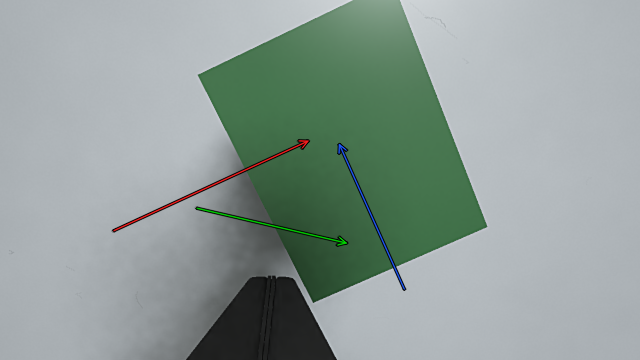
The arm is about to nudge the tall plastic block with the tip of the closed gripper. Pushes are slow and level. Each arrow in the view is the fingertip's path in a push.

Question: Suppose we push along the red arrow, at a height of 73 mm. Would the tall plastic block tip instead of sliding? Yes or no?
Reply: Yes
